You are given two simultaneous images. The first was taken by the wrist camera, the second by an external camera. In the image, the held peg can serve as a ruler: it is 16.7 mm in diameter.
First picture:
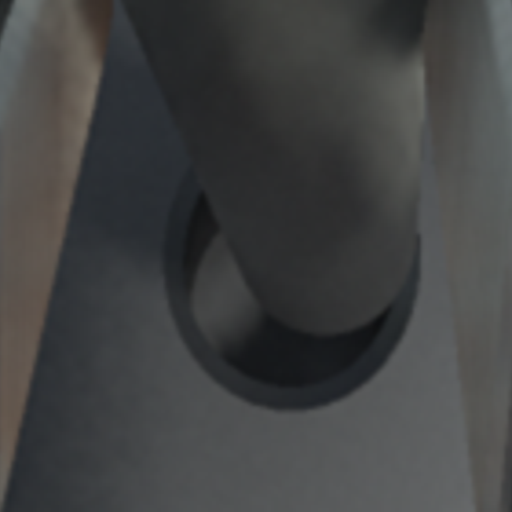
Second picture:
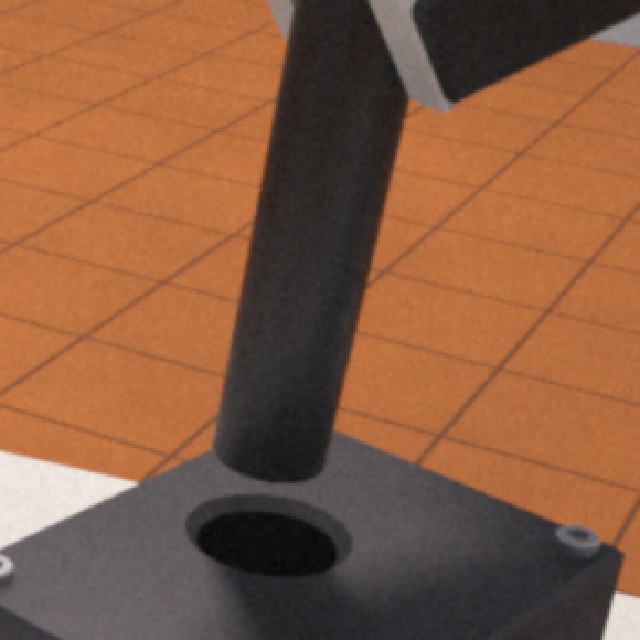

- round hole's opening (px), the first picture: (292, 249)
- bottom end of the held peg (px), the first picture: (324, 220)
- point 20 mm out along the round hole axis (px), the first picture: (300, 200)
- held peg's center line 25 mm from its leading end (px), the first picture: (310, 143)
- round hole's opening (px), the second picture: (268, 533)
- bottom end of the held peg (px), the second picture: (268, 452)
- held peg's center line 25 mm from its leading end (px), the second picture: (301, 297)
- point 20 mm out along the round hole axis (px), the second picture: (286, 411)
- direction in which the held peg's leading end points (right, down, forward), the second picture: [-0.11, 0.82, 0.56]
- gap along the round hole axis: 12.3 mm
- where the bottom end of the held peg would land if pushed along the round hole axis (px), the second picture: (258, 526)
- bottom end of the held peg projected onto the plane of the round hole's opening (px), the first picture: (317, 249)

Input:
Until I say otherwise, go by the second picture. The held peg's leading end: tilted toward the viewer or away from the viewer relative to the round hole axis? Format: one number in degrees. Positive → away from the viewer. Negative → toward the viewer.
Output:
4

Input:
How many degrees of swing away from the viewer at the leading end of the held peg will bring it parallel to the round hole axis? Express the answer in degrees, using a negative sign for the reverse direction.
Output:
-4

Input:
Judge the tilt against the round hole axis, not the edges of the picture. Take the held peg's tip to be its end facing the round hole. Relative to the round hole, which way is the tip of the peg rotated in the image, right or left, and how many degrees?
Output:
Left, 3 degrees

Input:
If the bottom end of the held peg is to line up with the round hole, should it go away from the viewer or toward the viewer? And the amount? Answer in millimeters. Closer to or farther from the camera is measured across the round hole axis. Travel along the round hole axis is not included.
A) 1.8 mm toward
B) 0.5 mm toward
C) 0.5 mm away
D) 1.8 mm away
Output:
A

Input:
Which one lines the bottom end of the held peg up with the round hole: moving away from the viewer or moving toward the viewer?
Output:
toward

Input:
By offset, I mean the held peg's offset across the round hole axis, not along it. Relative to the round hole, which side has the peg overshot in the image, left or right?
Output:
Left

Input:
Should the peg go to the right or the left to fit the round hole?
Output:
It should go to the right.
